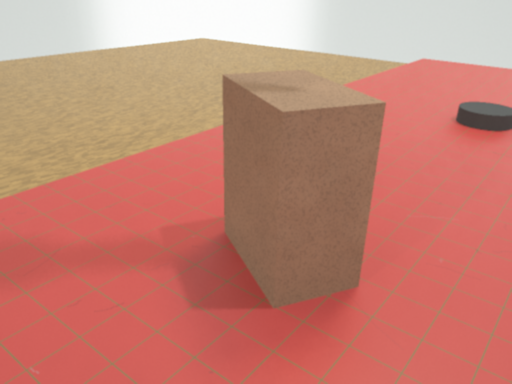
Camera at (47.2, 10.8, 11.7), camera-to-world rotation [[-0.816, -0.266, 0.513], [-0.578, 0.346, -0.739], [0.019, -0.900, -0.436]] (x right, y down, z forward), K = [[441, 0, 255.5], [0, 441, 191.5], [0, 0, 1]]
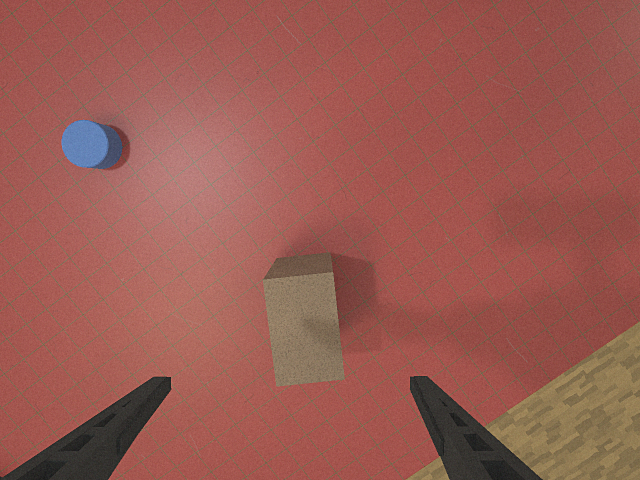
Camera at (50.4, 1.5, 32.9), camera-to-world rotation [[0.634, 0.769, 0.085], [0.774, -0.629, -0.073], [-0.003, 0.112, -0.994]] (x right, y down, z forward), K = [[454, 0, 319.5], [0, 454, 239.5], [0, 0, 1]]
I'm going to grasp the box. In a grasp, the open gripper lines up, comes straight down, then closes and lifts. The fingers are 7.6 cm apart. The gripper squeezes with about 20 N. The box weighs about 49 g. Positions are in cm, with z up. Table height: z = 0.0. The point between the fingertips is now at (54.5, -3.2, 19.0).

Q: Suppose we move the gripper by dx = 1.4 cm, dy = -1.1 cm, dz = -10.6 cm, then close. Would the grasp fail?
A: Yes.

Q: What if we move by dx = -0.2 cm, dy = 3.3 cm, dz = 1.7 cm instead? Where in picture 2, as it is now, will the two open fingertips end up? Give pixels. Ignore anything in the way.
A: (235, 334) and (511, 333)

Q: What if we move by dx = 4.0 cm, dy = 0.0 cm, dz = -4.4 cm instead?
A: (267, 408) and (447, 408)
